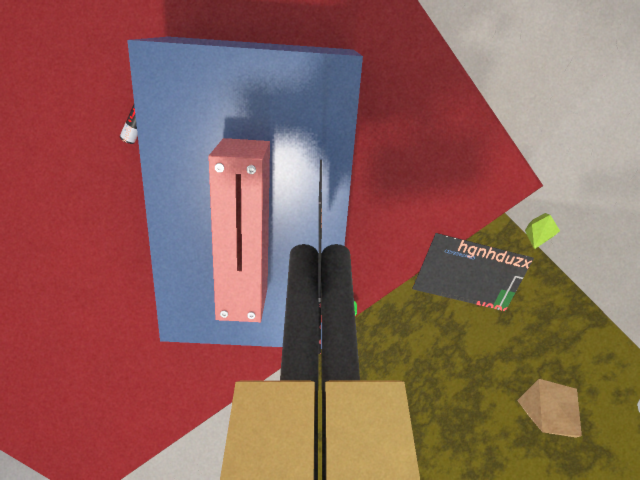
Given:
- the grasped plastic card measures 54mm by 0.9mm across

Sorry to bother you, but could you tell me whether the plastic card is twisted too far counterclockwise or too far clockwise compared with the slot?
Counterclockwise
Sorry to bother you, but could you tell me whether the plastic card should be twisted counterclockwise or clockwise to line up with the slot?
Clockwise
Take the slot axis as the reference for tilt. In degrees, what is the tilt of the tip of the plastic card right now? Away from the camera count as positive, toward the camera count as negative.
+5°
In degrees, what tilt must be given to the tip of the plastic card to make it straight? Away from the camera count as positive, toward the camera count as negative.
-5°
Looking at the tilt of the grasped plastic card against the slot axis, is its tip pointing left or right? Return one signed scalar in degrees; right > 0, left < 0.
2
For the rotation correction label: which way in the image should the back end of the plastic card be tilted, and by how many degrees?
Right, 2°
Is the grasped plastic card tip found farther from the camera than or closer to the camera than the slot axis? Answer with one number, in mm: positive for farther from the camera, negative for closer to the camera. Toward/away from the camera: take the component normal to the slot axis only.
-18
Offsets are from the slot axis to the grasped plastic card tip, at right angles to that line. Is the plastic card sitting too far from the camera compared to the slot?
No
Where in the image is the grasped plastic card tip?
[320, 211]
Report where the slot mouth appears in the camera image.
[238, 225]
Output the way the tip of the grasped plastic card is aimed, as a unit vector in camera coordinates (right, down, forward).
[0.01, -0.35, 0.94]
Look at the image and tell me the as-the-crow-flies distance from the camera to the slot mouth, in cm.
24.2 cm
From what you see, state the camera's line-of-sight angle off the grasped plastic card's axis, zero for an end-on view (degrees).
17
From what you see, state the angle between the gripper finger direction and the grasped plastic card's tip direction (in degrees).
19
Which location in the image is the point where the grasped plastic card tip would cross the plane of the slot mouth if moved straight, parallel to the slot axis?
[320, 210]
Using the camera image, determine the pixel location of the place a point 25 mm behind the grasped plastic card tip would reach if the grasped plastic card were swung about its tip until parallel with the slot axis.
[321, 232]
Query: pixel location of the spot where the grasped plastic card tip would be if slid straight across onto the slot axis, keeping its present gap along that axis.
[238, 226]
